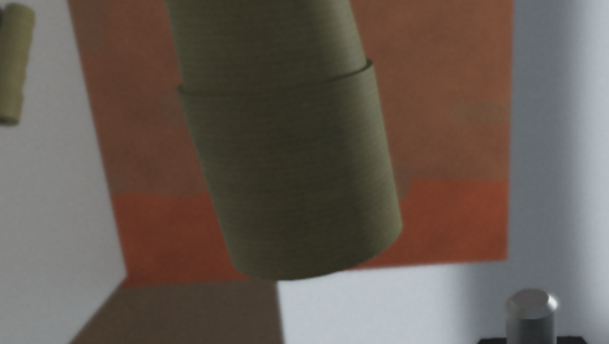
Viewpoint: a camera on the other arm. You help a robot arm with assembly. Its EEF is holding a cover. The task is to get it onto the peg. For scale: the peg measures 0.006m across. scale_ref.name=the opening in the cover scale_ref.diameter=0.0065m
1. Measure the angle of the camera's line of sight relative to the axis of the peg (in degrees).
57
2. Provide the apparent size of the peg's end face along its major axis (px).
37
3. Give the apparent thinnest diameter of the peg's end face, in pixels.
20
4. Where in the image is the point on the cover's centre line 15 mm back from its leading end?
[287, 105]
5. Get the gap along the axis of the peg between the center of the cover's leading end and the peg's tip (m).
0.0086
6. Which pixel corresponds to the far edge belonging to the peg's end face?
[527, 288]
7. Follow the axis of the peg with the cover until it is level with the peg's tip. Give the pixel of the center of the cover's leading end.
[332, 306]
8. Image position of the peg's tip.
[530, 298]
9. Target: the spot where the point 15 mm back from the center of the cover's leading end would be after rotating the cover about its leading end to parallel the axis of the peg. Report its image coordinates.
[296, 105]
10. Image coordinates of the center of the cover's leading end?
[320, 239]
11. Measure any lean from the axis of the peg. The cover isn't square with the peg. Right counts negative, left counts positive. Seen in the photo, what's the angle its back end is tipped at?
3°
